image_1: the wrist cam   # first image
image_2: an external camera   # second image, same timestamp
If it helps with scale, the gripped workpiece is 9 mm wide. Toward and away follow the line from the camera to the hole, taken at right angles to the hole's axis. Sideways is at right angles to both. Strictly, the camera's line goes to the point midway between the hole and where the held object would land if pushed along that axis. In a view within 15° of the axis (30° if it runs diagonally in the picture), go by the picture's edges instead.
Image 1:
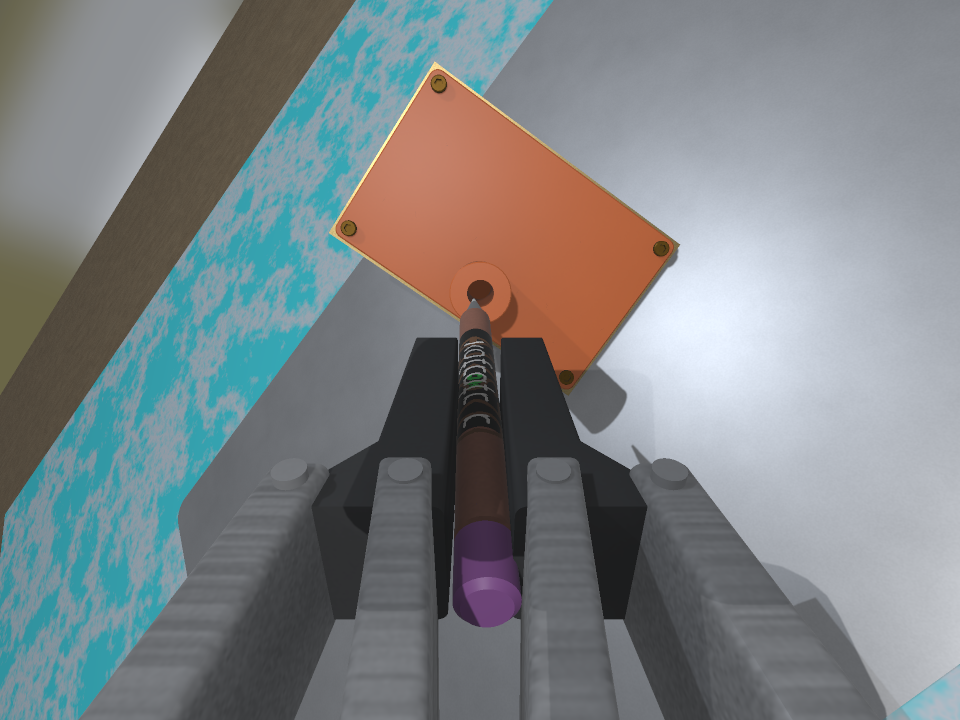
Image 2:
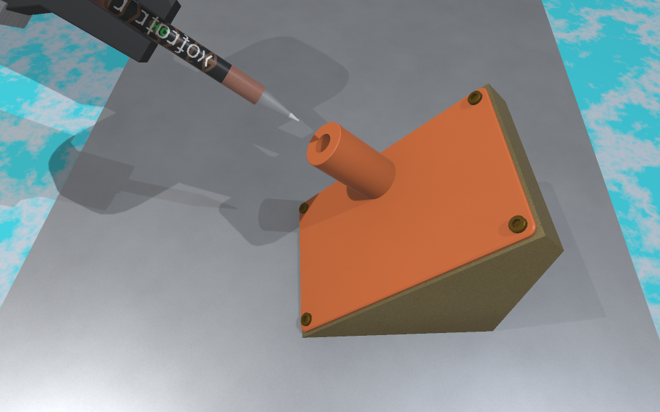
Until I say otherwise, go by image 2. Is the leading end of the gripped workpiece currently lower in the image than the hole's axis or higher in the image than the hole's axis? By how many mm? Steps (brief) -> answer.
Leading end at (298, 120), hole at (322, 143)
Gap along the axis ≈ 16.4 mm
Pushed straight in, it lands at (324, 138)
Its miss has a component of 5.3 px up in the image
Scale that way ≈ 2.15 px/mm
Offset = 5.3 / 2.15 = 2.5 mm
So: higher, 2.5 mm

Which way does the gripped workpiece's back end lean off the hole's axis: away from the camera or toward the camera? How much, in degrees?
away, 15°
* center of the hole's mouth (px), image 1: (480, 293)
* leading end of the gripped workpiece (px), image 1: (473, 299)
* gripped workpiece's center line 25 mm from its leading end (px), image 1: (475, 327)
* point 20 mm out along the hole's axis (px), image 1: (481, 297)
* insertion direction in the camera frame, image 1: [-0.01, -0.19, 0.98]
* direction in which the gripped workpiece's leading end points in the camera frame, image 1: [-0.02, -0.43, 0.90]
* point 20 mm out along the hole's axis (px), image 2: (290, 122)
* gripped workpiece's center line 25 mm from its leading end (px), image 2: (250, 89)
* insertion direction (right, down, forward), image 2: [0.70, 0.38, 0.60]
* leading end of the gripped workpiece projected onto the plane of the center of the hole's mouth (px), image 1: (473, 296)

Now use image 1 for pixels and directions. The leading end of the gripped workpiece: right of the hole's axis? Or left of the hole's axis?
left

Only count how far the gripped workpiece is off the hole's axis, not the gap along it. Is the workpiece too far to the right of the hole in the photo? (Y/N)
N
